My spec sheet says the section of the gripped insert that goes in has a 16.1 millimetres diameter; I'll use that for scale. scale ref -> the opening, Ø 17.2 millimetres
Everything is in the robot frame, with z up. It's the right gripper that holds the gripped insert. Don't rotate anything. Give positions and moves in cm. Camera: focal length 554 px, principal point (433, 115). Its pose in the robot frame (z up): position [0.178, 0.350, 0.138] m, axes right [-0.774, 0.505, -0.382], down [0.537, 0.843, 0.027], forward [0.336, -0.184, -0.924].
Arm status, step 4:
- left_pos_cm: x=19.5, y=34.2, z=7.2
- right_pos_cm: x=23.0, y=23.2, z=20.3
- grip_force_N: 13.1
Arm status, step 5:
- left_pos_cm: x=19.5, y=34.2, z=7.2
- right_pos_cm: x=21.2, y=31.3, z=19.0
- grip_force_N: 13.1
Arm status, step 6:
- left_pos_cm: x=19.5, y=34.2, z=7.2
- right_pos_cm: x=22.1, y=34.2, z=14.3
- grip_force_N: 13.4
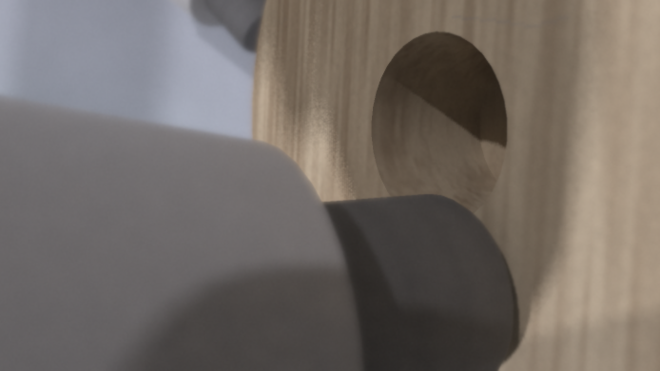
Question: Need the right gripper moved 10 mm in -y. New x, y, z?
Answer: x=22.1, y=33.2, z=14.3
